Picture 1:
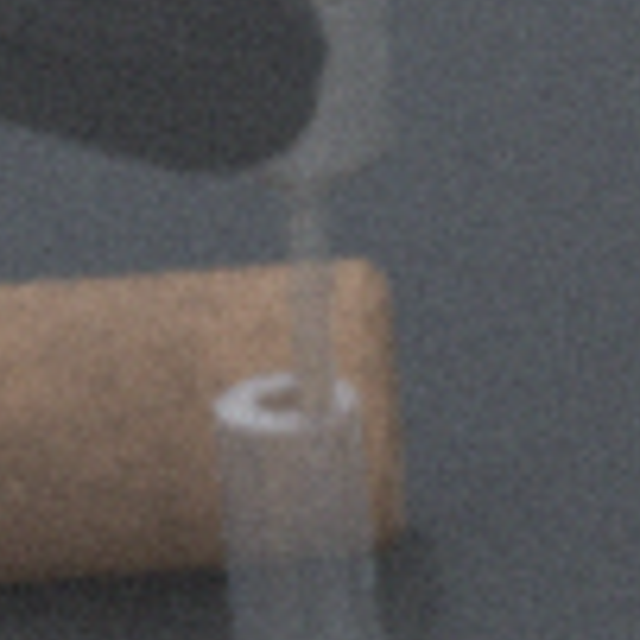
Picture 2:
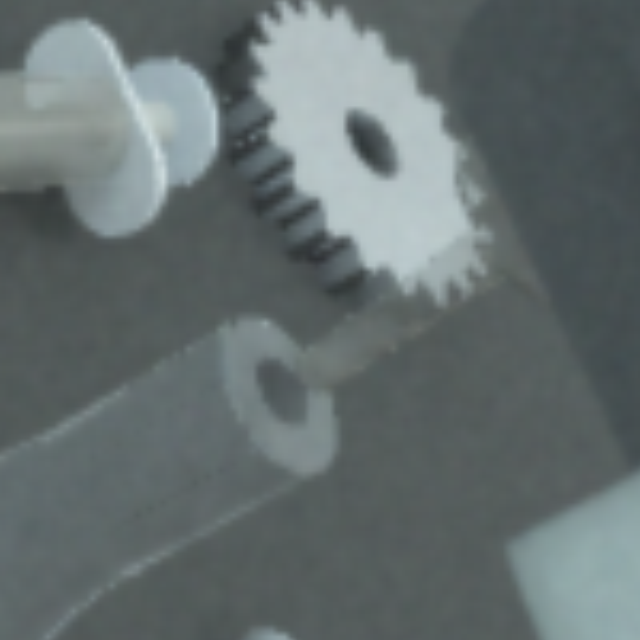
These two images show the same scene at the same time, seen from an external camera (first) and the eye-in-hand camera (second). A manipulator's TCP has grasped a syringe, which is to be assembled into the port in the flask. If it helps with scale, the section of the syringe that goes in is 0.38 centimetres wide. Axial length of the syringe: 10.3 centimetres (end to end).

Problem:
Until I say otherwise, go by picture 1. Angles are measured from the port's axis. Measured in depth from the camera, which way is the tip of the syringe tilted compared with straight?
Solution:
Toward the camera
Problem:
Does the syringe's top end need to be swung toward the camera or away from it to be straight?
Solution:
The top end needs to be swung toward the camera.
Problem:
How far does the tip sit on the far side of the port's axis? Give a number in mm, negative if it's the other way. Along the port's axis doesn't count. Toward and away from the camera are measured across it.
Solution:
-3.0
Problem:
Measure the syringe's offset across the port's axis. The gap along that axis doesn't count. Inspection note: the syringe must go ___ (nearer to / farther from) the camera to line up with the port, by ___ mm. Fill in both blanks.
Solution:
Farther from, 3.0 mm
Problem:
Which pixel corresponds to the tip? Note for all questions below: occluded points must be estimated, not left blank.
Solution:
[316, 409]
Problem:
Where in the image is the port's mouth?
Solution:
[285, 400]
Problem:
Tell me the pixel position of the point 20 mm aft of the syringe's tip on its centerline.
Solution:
[303, 172]
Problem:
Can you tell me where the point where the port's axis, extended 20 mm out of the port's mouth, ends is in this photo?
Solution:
[264, 170]
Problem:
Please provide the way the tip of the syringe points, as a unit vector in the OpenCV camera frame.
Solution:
[0.01, 0.97, 0.25]
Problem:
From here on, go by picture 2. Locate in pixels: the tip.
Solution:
[310, 374]
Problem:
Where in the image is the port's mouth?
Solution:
[282, 391]
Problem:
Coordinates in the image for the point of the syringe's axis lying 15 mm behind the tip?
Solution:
[458, 273]
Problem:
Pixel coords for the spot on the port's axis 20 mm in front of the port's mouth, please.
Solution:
[498, 267]
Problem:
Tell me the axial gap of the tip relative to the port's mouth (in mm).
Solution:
0.2 mm
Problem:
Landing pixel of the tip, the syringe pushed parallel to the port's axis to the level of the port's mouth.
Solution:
[308, 376]
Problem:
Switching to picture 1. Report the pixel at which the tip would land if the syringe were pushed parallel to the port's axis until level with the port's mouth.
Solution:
[317, 411]
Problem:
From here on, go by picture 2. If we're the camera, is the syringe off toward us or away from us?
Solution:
away from us
